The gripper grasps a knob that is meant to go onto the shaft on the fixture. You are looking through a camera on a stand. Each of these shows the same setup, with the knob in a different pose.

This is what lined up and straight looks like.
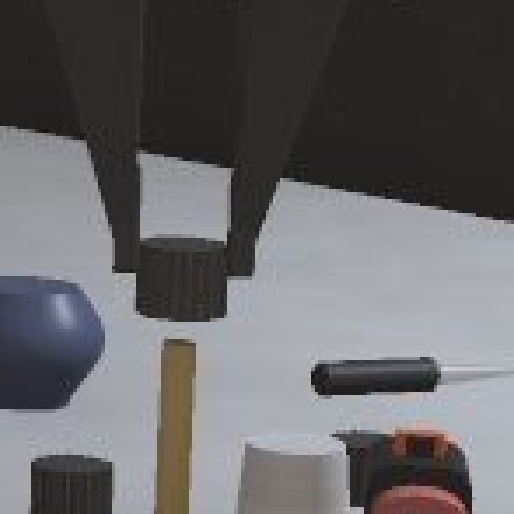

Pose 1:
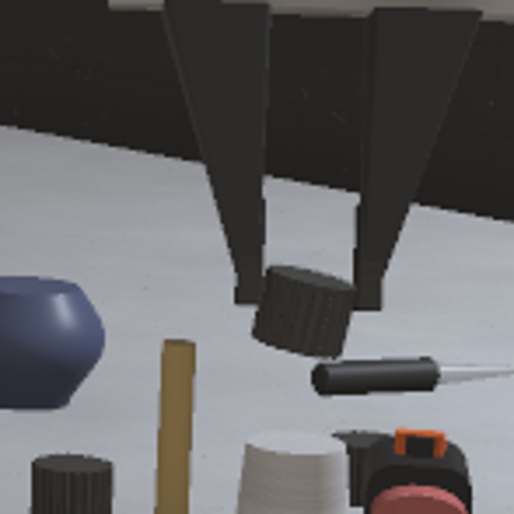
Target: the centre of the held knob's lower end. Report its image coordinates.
(295, 345)
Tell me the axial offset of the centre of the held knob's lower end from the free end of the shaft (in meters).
0.0020 m

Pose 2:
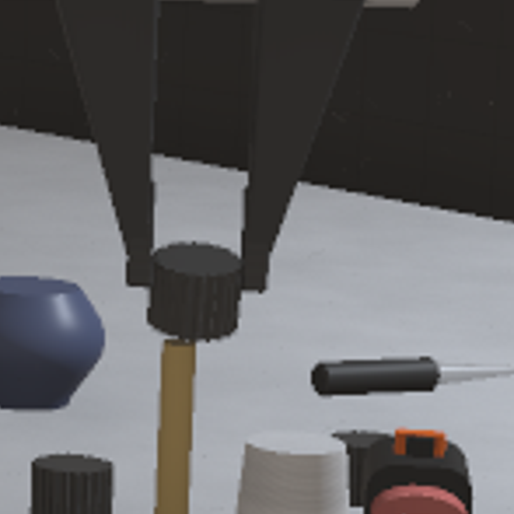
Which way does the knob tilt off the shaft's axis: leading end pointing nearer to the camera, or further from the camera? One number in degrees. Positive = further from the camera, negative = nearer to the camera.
12
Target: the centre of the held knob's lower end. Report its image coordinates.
(192, 323)
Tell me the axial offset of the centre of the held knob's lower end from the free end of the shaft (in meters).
0.0039 m

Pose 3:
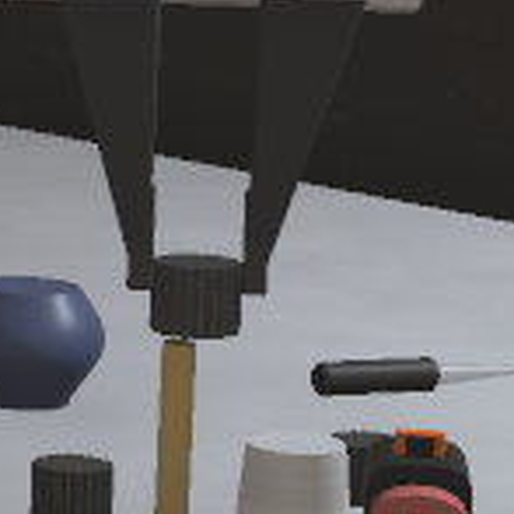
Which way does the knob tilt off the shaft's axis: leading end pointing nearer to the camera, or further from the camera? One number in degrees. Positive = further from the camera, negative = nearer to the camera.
0
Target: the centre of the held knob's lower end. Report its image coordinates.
(194, 330)
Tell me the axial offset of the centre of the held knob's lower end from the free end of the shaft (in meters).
0.0023 m

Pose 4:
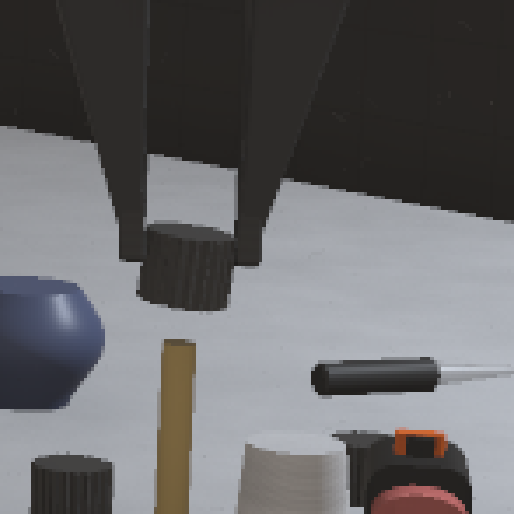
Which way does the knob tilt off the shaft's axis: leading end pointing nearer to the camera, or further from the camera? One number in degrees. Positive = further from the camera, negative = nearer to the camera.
1
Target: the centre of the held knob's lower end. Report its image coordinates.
(182, 301)
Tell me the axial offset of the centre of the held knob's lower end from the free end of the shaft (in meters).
0.0101 m

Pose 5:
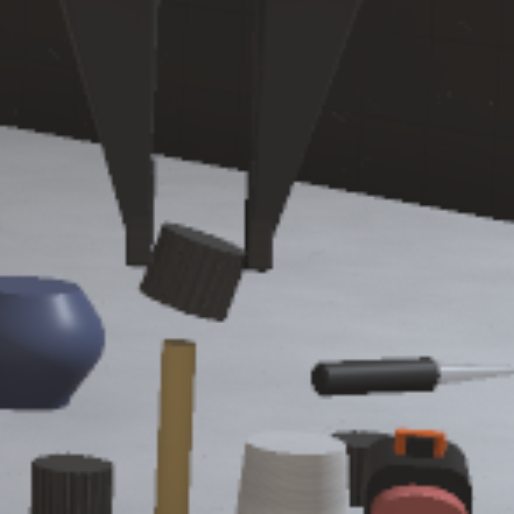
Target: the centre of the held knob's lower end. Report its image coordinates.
(182, 304)
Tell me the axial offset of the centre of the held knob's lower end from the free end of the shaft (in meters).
0.0088 m

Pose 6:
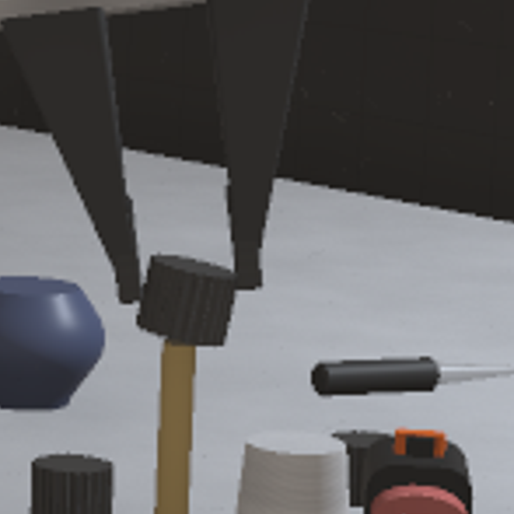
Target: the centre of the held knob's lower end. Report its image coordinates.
(179, 334)
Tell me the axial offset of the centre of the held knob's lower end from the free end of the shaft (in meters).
0.0022 m

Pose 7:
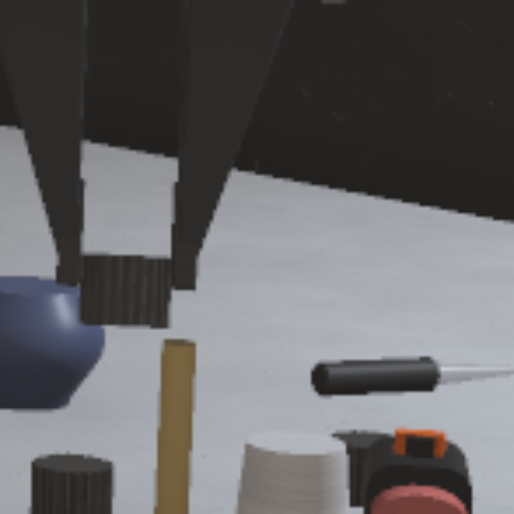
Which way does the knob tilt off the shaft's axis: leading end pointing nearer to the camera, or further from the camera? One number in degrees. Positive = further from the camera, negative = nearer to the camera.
-11
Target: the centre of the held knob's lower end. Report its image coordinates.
(123, 326)
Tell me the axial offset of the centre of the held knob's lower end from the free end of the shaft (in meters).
0.0031 m
